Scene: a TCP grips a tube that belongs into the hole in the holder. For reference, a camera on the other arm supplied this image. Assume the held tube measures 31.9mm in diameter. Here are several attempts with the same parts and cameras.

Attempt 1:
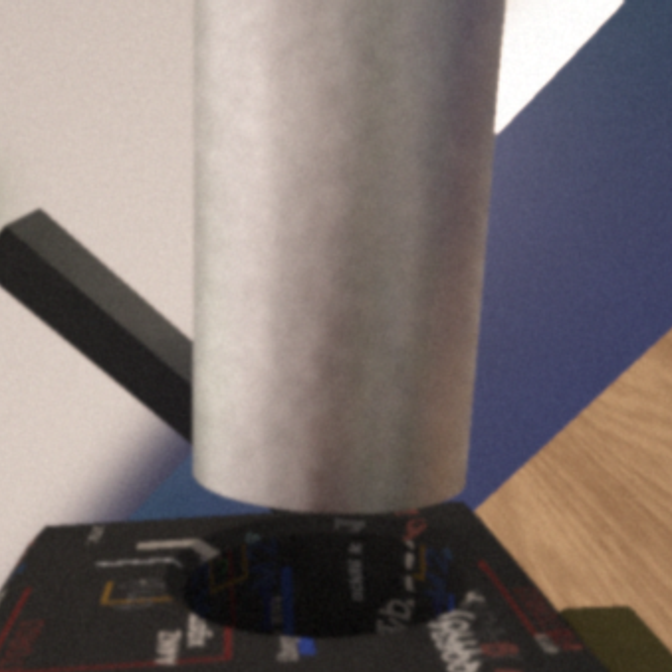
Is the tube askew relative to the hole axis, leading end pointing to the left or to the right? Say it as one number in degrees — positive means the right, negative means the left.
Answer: -4

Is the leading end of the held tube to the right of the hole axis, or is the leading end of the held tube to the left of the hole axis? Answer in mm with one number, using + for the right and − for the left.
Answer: 0.8

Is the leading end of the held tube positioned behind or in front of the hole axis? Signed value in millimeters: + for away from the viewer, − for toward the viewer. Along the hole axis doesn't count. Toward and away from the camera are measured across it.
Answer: 4.5
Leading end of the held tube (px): (329, 471)
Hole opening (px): (324, 565)

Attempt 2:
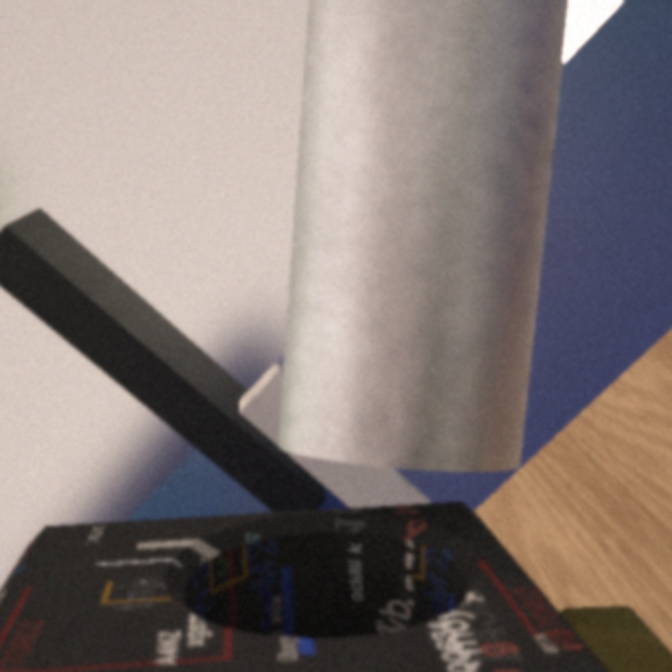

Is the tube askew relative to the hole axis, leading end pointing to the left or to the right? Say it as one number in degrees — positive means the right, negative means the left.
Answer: -6

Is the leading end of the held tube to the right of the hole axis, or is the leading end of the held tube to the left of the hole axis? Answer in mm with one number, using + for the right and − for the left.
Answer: 9.3

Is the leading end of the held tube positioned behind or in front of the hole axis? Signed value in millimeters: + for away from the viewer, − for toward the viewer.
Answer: 18.4
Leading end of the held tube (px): (397, 454)
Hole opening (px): (324, 565)

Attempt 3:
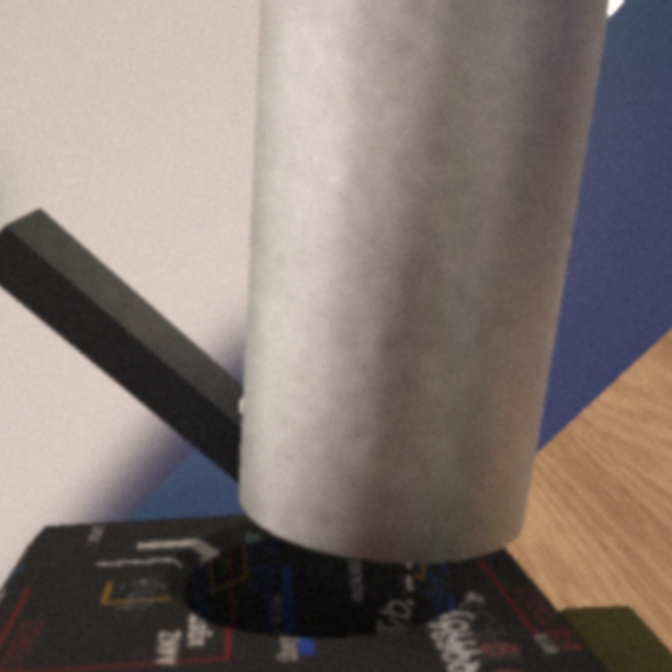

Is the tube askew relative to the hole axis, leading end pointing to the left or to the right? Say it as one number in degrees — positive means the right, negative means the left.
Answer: -6

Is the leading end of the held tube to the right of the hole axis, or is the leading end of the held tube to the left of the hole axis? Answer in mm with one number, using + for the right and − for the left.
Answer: 6.6

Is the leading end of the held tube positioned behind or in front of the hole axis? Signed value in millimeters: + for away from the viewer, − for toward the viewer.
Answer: -0.5
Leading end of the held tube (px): (380, 500)
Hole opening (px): (324, 565)

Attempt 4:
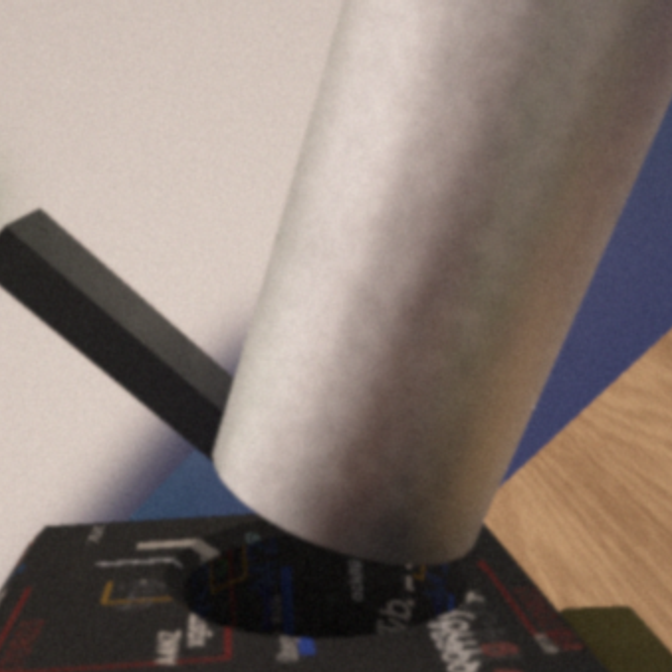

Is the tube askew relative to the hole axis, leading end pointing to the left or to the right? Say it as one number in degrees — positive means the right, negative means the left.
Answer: -19

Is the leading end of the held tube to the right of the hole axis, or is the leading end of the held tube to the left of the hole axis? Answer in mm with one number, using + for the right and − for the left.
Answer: 2.8

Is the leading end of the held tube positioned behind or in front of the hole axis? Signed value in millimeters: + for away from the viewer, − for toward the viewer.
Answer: 2.5
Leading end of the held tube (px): (346, 487)
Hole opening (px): (324, 565)

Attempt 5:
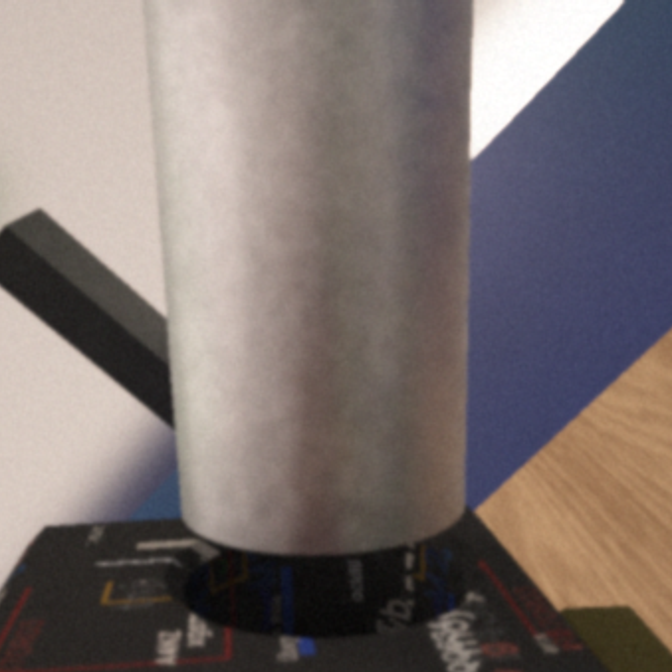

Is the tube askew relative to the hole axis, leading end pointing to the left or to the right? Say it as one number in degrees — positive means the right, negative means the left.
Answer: 0

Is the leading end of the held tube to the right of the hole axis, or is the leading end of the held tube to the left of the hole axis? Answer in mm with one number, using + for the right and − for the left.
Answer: 0.0

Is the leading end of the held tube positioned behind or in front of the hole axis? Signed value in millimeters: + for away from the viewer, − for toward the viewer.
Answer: 0.0
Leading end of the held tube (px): (322, 502)
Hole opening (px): (324, 565)

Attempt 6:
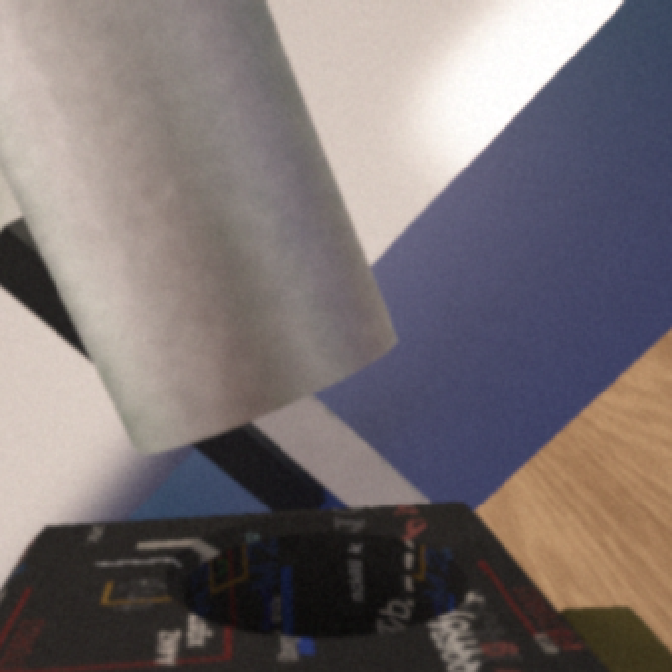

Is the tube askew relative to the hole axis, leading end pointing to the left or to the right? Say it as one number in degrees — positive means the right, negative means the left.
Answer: 21

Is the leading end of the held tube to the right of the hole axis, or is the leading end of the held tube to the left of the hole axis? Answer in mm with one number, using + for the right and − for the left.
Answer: -6.0

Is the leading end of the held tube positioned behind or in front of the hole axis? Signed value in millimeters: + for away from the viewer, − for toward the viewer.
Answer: 3.0
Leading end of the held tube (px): (266, 392)
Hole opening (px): (324, 565)

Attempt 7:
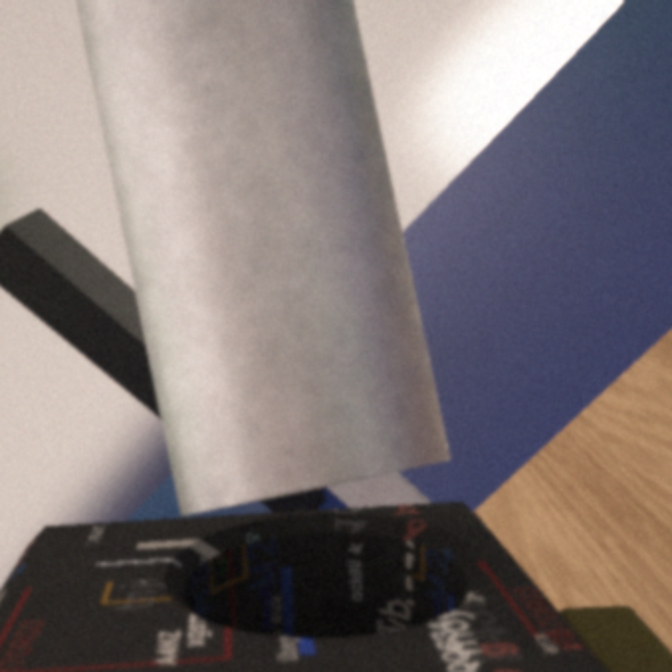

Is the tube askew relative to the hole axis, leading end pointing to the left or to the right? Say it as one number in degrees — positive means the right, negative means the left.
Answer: 10

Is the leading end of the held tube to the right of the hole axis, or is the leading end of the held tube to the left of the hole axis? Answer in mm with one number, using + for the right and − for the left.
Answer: -0.8

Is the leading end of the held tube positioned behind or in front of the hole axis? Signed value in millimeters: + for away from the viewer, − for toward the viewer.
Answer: 3.1
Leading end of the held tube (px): (315, 488)
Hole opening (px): (324, 565)

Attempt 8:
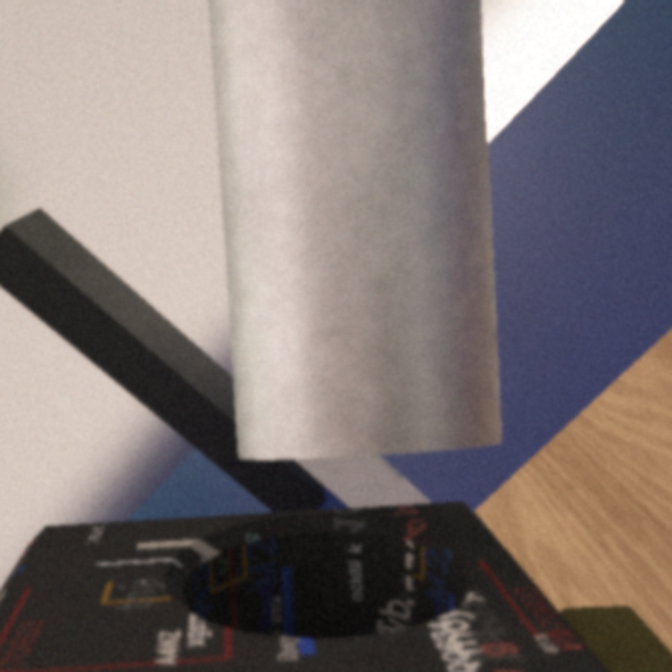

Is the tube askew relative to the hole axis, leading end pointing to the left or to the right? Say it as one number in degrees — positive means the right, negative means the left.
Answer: 2

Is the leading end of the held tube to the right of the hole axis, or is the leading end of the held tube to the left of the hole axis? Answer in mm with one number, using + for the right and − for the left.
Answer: 5.6

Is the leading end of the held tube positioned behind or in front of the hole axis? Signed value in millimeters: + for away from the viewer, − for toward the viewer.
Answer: 9.2
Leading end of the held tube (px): (369, 449)
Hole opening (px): (324, 565)
